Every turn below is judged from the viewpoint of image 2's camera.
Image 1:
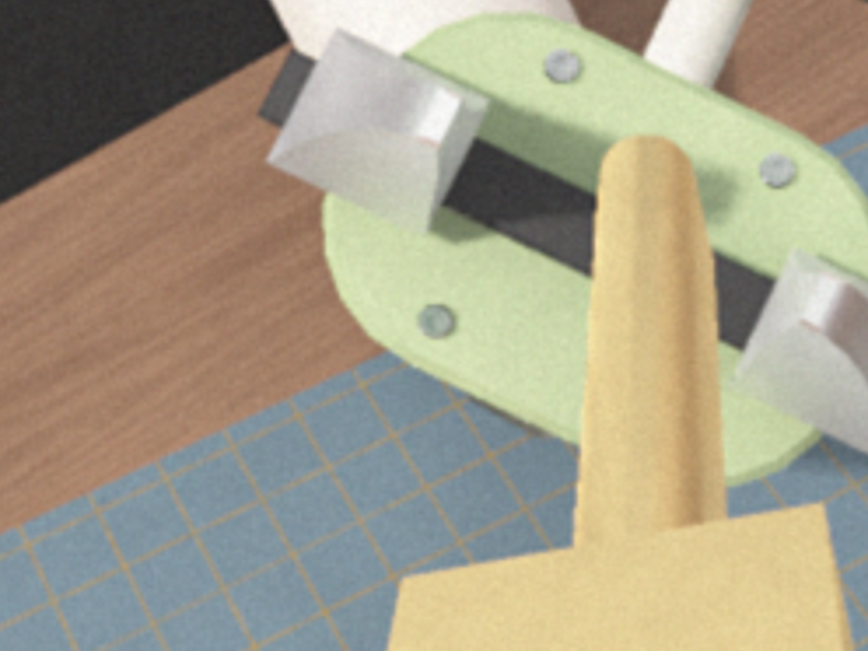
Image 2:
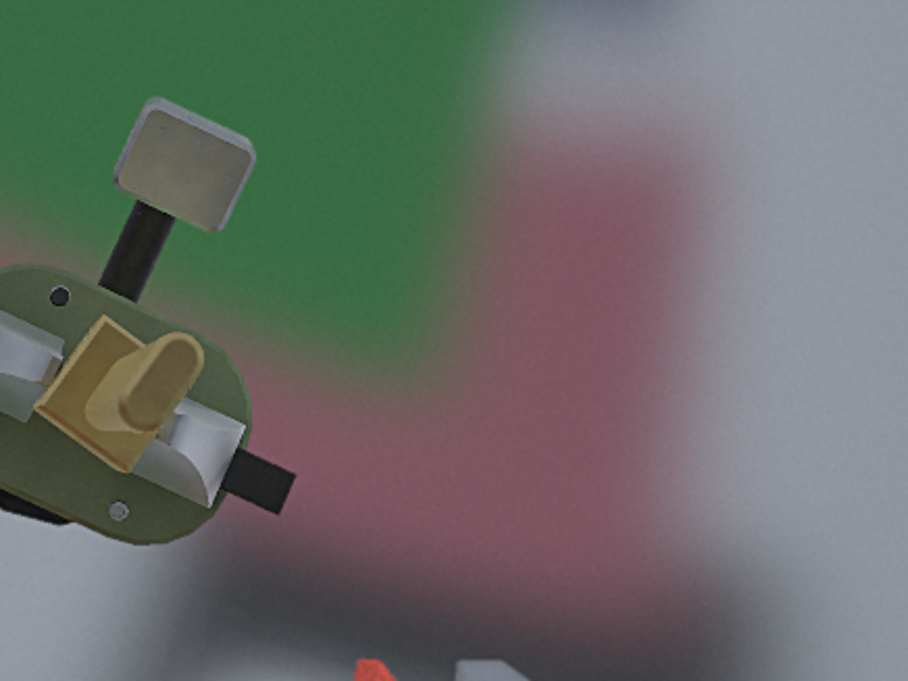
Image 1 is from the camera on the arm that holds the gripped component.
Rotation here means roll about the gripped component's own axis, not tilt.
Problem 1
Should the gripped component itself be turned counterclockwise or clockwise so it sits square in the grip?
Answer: Counterclockwise
